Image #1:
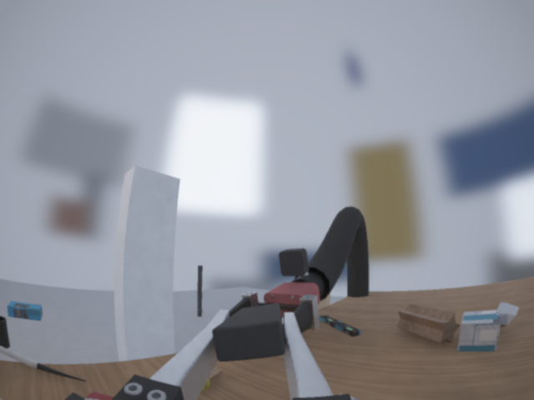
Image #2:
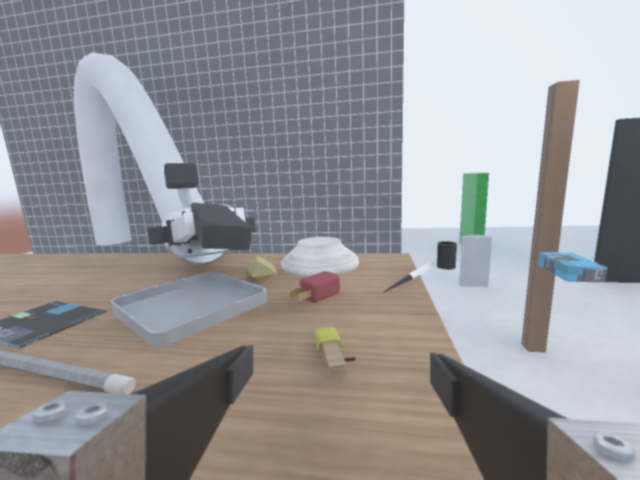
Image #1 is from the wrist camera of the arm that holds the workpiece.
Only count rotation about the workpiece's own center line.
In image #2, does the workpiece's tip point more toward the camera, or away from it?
toward

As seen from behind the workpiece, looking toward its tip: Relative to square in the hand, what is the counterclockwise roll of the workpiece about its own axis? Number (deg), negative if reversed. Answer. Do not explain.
+11

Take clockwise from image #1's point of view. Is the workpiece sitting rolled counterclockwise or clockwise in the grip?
counterclockwise
